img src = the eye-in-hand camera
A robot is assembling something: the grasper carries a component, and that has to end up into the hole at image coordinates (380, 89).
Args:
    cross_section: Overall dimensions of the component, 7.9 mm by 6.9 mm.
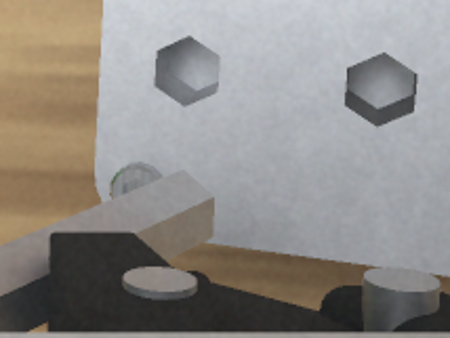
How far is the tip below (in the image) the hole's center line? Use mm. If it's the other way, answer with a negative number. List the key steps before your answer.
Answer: Tip at (184, 208), hole at (380, 89)
Gap along the axis ≈ 24.9 mm
Pushed straight in, it lands at (219, 146)
Its miss has a component of 67.9 px down in the image
Scale that way ≈ 8.72 px/mm
Offset = 67.9 / 8.72 = 7.8 mm
So: +7.8
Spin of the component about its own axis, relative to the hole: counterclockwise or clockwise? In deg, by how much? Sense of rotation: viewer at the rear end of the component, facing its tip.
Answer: Counterclockwise, 2 deg
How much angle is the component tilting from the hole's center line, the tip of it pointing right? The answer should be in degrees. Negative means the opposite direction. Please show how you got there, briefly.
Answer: Tip at (184, 208)
20 mm back along its center line: (58, 266)
If it were straight, that would be at (145, 279)
The difference has a component of 91.6 px left
At about 12.08 px/mm, that's 91.6 / 12.08 = 7.6 mm
Its rear end leans asin(7.6 / 20) = 22° that way, so its tip points right
So: +22
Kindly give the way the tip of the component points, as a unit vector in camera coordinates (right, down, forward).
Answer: [0.66, -0.14, 0.73]
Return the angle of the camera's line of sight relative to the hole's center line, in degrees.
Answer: 11 deg
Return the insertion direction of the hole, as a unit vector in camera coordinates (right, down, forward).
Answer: [0.33, -0.16, 0.93]
